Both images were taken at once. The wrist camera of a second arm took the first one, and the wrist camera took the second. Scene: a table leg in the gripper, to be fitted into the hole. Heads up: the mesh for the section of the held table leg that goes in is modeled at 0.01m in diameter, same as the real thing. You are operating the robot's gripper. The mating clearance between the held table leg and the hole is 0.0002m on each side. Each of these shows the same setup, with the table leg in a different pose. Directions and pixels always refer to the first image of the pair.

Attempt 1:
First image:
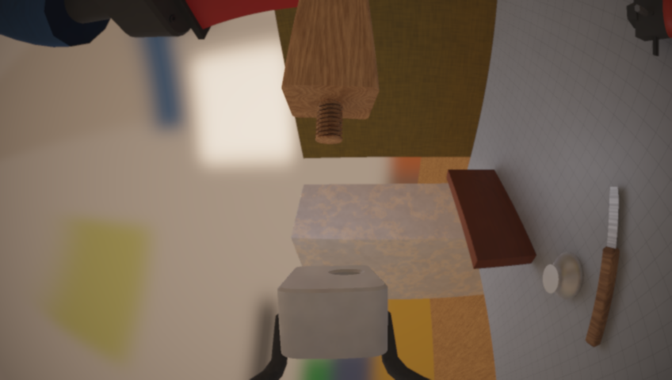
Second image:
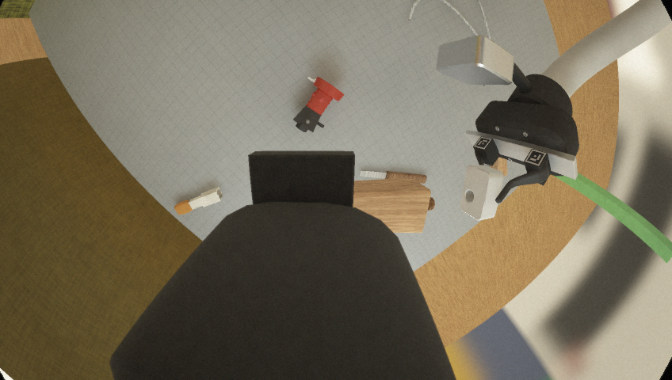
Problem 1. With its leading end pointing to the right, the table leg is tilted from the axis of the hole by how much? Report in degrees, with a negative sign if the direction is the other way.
-3
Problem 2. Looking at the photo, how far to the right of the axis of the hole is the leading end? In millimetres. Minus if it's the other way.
-5
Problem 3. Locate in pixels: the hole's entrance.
(346, 271)

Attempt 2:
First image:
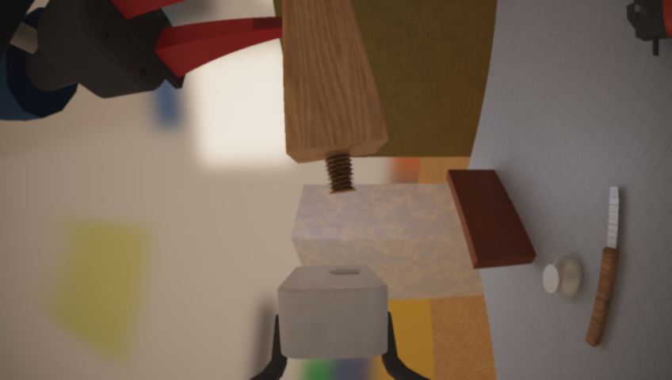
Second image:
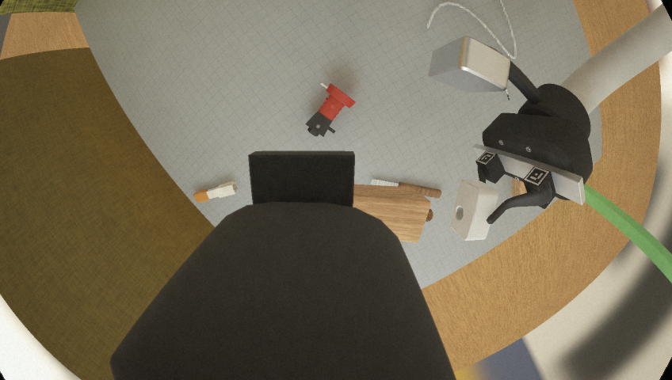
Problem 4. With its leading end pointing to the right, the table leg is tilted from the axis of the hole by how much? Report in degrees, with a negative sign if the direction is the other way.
+7
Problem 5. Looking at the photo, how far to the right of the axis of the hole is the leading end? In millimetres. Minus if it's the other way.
-1
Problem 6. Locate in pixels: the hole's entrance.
(346, 271)

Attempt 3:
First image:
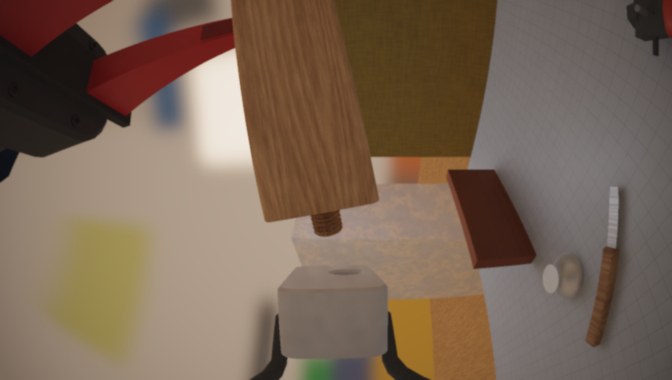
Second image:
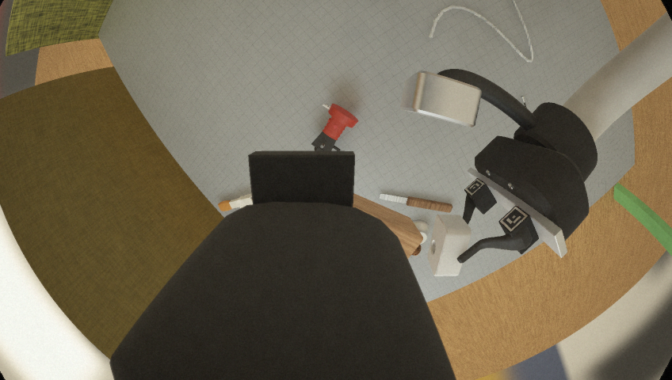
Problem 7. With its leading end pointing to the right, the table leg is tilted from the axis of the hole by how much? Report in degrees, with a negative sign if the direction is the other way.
+9
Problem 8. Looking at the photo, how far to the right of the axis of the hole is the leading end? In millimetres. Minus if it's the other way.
-6
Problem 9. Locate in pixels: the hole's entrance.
(346, 271)

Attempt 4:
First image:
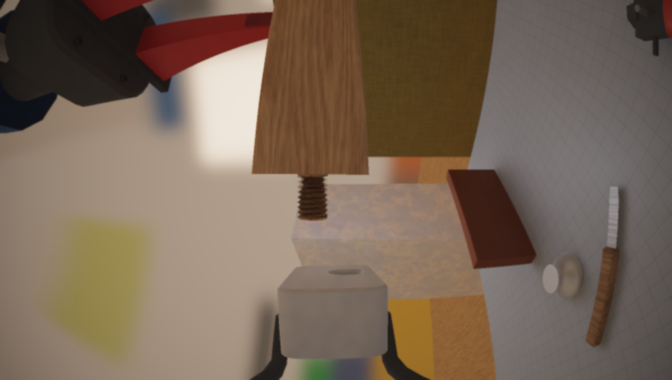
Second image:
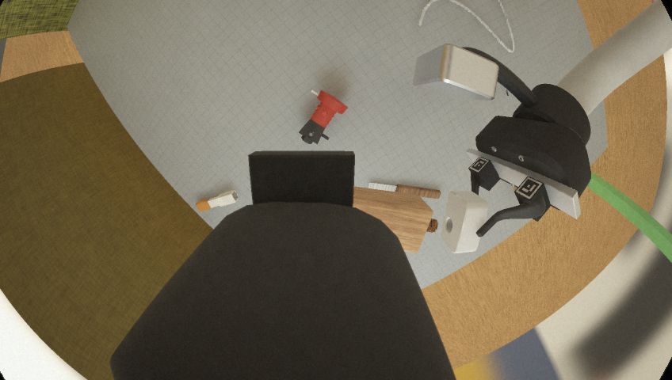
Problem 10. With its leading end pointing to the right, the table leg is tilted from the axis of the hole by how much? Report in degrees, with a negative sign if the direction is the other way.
-2
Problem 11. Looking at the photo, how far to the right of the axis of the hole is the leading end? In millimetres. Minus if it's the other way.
-11
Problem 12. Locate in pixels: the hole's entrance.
(346, 271)

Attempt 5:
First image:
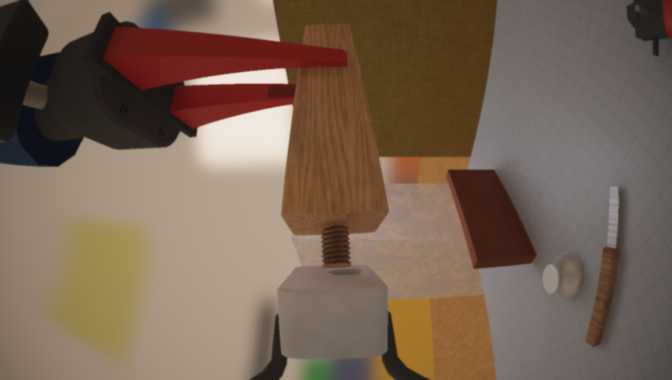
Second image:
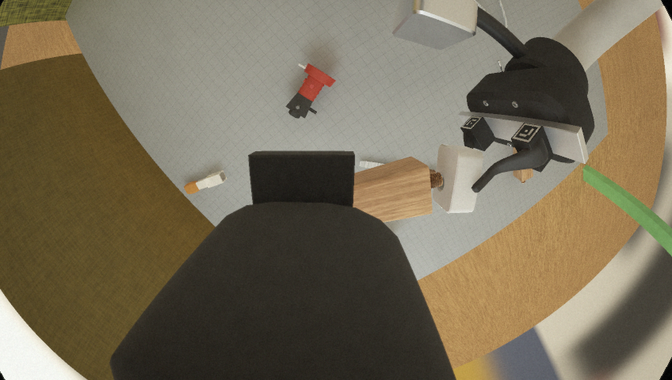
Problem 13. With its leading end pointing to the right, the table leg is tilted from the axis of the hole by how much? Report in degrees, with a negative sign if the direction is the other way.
+1
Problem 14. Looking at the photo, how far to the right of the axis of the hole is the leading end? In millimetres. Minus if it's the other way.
-3
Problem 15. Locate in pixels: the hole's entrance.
(346, 271)

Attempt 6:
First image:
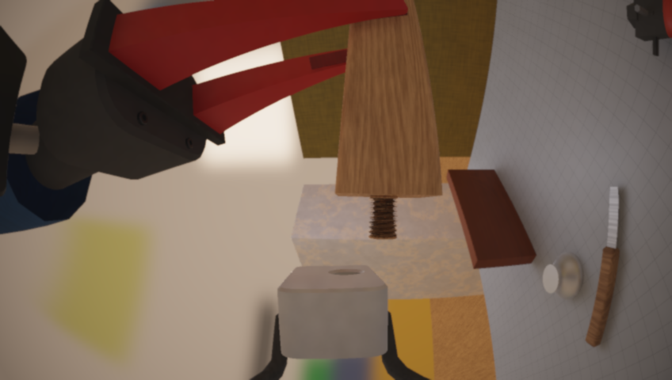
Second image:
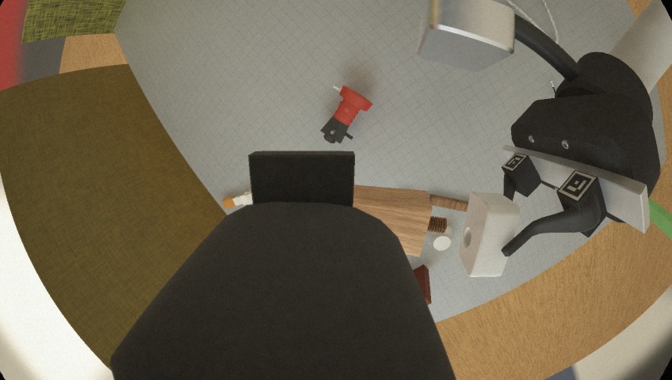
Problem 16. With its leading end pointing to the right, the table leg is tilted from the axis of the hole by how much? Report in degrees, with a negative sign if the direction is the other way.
-3
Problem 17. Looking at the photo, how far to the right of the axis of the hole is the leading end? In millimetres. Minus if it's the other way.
+13
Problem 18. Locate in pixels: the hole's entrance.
(346, 271)
